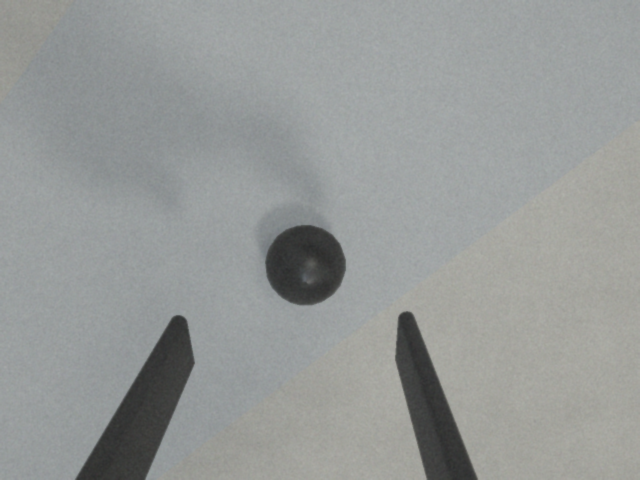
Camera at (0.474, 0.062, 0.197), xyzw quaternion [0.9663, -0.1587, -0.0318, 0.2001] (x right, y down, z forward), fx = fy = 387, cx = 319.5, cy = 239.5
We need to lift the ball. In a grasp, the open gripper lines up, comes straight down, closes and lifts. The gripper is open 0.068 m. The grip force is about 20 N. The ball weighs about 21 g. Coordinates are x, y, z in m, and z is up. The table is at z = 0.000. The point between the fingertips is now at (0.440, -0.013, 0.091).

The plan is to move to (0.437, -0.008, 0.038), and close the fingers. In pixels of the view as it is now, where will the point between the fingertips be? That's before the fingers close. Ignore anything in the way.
(292, 258)

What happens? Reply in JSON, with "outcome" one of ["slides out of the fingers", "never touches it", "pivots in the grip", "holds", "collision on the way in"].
{"outcome": "slides out of the fingers"}
